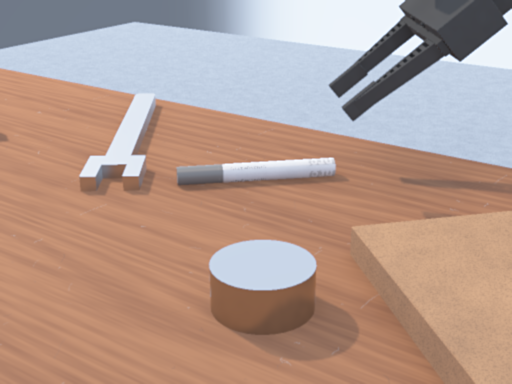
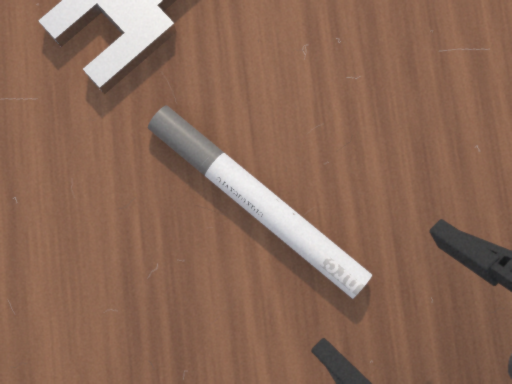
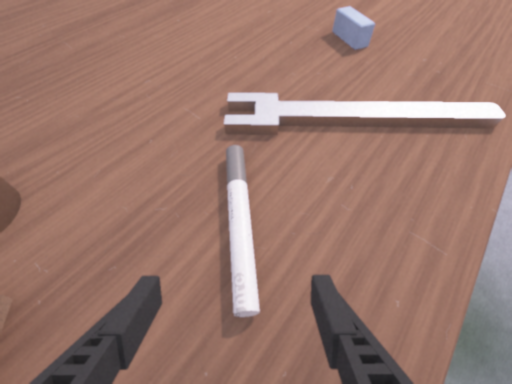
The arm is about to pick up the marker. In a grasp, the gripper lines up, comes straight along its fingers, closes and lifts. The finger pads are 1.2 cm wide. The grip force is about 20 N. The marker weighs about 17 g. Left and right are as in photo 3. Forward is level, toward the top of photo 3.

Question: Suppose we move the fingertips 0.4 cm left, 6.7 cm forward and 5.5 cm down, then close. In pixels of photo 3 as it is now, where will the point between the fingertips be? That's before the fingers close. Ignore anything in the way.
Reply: (239, 220)

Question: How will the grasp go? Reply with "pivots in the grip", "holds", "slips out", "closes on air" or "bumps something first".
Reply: holds

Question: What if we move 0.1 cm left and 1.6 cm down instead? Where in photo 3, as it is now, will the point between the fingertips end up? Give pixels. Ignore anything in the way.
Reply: (235, 299)

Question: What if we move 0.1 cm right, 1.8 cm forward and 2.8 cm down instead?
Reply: (242, 271)

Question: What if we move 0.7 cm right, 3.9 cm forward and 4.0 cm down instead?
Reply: (254, 246)

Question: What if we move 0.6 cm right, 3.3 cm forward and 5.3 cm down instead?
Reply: (252, 263)

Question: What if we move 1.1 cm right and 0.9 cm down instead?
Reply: (261, 295)

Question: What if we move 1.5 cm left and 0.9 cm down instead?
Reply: (203, 296)
